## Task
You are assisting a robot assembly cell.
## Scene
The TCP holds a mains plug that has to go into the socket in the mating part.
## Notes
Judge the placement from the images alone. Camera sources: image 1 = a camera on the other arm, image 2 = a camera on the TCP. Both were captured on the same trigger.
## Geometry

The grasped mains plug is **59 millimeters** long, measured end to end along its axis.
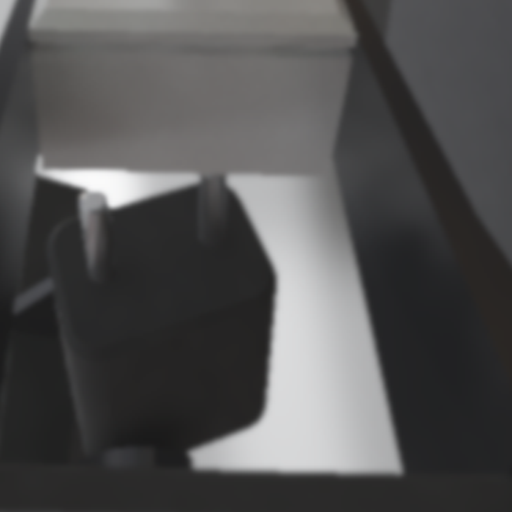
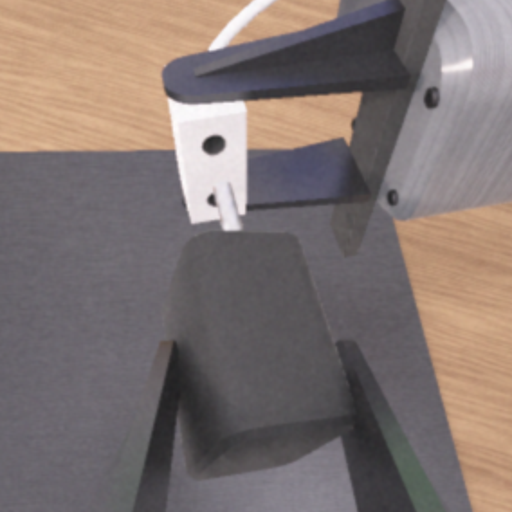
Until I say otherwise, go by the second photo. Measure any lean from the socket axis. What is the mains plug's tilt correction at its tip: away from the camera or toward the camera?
The tip needs 2.9° away from the camera.

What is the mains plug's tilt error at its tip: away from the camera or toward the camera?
The tip is off by 2.9° toward the camera.

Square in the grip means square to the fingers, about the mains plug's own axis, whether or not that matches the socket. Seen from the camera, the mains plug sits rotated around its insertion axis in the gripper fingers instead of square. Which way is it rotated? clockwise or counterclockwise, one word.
clockwise

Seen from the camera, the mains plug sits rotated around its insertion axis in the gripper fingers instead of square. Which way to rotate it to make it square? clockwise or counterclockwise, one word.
counterclockwise

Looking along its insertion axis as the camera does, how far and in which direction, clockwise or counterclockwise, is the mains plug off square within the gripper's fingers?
It's 18.0° clockwise off square in the fingers.

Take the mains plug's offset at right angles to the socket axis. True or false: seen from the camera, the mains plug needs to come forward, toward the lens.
False

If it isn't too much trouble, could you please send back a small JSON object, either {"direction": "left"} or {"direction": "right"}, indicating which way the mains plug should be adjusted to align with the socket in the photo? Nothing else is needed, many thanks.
{"direction": "right"}

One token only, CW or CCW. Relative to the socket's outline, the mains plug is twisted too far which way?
CW

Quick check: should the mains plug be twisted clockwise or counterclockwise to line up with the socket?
counterclockwise

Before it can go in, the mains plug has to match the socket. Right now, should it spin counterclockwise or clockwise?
counterclockwise
